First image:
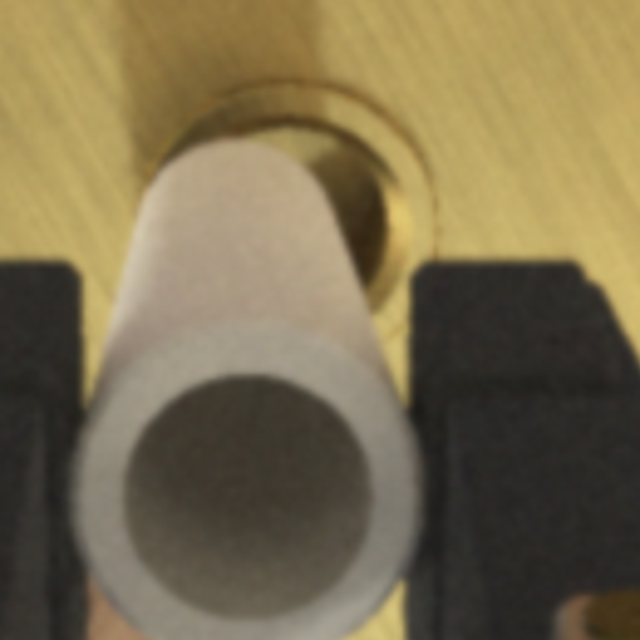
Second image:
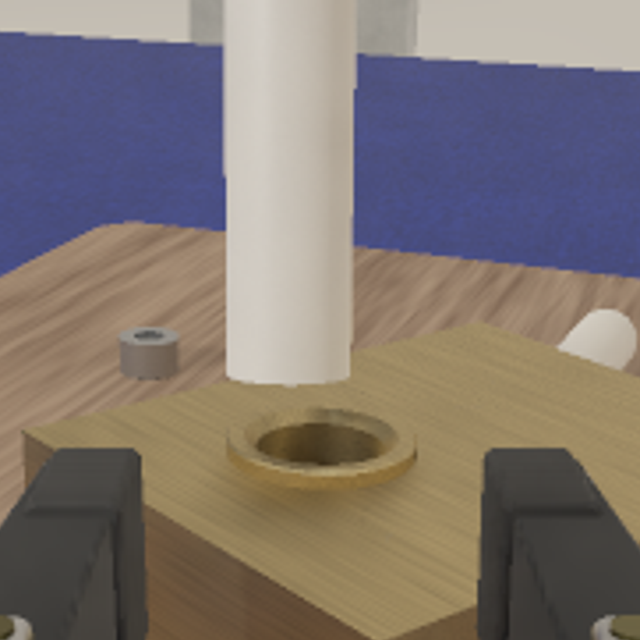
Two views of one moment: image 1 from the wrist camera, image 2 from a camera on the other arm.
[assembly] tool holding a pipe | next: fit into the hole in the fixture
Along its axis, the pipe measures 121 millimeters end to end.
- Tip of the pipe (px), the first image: [235, 240]
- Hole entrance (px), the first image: [287, 234]
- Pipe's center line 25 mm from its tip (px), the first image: [237, 273]
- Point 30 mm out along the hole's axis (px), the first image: [292, 335]
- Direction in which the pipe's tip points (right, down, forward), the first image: [-0.01, -0.17, 0.99]
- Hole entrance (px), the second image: [321, 435]
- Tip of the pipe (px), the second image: [288, 374]
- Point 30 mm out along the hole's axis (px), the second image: [328, 232]
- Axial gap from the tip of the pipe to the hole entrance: 8.7 mm
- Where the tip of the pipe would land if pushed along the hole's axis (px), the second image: [287, 431]
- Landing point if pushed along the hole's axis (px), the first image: [235, 213]
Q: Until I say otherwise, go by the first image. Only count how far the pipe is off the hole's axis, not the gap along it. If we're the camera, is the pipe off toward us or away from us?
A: toward us
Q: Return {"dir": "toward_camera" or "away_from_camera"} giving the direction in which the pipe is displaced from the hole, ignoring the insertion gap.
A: {"dir": "toward_camera"}
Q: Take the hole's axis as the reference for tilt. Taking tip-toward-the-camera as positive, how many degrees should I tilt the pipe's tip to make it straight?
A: 10.2 degrees
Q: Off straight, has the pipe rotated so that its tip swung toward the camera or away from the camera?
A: Away from the camera
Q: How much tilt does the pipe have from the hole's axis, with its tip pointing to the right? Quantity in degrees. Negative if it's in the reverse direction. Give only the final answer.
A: -0.7
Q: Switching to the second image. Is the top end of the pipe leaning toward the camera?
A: No
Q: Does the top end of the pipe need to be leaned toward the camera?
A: Yes
